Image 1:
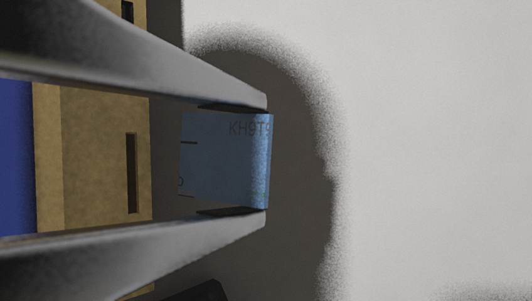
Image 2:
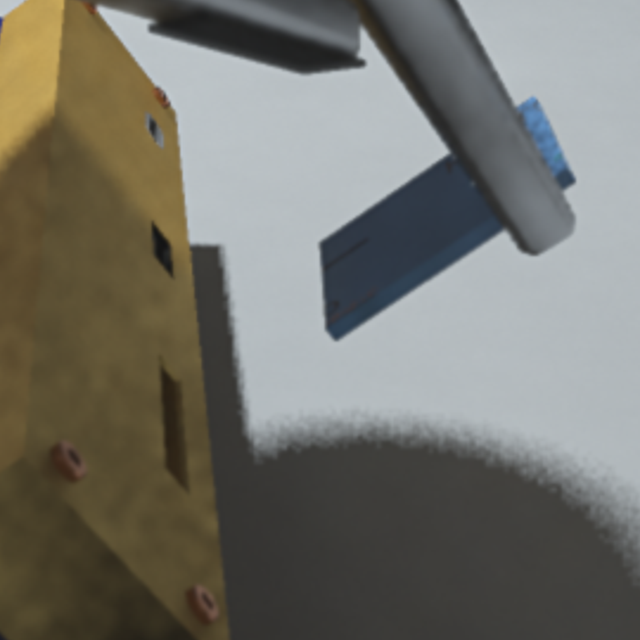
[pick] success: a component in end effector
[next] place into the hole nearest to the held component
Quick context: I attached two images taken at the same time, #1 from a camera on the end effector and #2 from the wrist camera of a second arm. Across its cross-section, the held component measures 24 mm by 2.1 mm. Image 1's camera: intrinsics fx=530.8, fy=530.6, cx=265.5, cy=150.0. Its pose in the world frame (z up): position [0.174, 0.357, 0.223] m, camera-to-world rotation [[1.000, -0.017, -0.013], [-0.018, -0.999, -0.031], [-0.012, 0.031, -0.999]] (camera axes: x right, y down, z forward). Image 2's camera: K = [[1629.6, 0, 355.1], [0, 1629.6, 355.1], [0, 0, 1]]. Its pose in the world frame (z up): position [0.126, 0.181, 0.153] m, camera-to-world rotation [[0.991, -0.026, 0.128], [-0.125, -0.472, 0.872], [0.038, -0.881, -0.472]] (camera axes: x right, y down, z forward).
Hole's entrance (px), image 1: (132, 173)
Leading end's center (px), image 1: (182, 153)
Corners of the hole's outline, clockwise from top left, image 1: (126, 133), (135, 133), (138, 212), (129, 214)
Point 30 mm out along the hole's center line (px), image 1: (202, 176)
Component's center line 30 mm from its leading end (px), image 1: (262, 161)
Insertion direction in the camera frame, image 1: [-0.81, 0.00, 0.59]
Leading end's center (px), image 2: (326, 290)
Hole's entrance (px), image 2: (173, 420)
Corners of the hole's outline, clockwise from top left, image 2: (161, 359), (178, 378), (186, 490), (167, 469)
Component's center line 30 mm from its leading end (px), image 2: (539, 146)
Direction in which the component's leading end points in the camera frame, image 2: [-0.81, 0.54, 0.23]
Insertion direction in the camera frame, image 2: [-0.83, 0.53, 0.17]
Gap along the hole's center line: 22.6 mm
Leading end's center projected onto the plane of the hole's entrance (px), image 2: (170, 392)
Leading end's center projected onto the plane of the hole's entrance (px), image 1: (131, 153)

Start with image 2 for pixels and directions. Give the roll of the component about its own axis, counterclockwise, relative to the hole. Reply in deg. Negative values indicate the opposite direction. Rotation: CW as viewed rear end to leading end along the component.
-3

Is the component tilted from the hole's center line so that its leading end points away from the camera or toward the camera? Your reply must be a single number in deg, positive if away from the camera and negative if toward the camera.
4

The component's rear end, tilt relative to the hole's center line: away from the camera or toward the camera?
Toward

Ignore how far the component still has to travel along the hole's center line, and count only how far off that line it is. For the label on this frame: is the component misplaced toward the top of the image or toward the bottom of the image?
Top

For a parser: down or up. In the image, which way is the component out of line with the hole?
up

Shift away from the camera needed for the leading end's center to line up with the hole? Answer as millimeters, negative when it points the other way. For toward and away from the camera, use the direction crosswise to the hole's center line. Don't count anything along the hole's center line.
-5.6

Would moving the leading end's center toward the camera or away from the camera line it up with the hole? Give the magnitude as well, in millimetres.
Toward, 5.6 mm

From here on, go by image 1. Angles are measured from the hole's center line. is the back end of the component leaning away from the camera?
no
